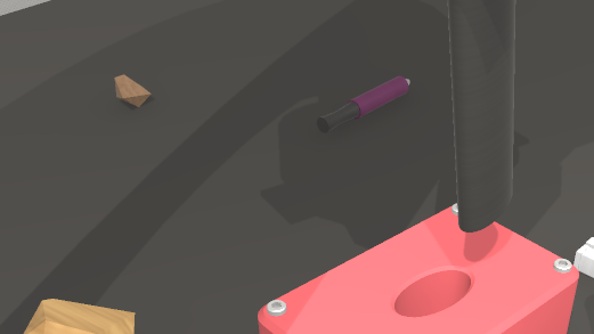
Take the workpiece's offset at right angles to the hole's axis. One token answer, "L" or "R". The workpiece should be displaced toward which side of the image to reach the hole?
L

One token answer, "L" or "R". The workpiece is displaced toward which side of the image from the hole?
R

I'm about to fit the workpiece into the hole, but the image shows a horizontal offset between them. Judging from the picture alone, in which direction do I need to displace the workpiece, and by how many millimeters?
Left, 12.4 mm.

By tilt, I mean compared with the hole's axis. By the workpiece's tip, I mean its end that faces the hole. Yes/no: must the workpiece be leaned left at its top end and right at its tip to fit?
no

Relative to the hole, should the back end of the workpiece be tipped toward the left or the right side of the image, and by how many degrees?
Toward the right side, 6 degrees

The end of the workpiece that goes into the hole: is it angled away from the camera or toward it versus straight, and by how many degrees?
Away from the camera, 7°

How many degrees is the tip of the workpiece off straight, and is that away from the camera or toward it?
7°, away from the camera

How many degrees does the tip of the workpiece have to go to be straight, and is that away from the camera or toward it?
7°, toward the camera

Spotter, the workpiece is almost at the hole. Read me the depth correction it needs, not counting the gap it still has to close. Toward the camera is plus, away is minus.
+12.1 mm

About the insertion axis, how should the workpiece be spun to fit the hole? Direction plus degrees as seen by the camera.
CW 13°

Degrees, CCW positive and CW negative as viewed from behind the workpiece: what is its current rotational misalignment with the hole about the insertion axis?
13°

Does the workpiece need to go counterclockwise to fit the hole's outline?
No
